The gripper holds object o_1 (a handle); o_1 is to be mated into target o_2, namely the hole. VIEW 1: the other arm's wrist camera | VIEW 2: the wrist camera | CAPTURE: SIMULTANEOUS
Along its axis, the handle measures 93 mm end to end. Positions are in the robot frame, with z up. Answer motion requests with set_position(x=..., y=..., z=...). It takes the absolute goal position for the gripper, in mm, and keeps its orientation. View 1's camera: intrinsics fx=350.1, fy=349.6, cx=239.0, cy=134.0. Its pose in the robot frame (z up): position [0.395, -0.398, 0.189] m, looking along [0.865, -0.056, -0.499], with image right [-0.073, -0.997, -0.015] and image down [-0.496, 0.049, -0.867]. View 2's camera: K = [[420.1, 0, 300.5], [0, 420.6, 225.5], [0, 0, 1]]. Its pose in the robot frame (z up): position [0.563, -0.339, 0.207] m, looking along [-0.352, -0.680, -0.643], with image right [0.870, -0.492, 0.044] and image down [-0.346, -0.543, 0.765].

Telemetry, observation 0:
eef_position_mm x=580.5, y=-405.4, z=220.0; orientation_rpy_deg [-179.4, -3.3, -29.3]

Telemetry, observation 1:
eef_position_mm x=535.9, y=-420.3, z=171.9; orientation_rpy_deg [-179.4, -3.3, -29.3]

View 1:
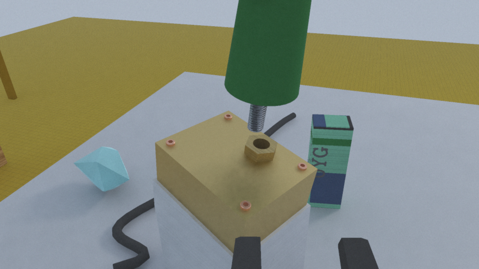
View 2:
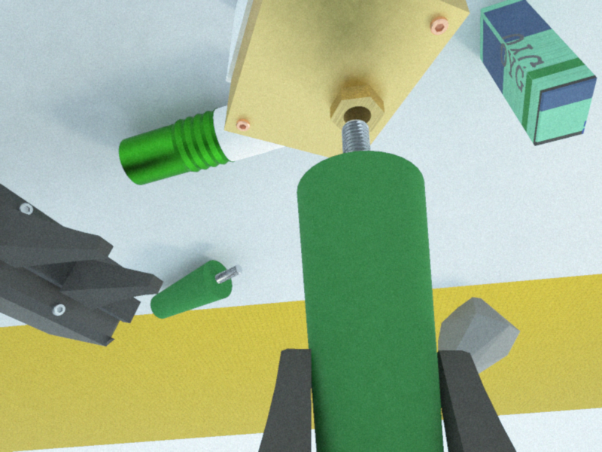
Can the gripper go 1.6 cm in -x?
set_position(x=519.9, y=-420.3, z=171.9)
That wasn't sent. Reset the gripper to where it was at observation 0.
set_position(x=580.5, y=-405.4, z=220.0)
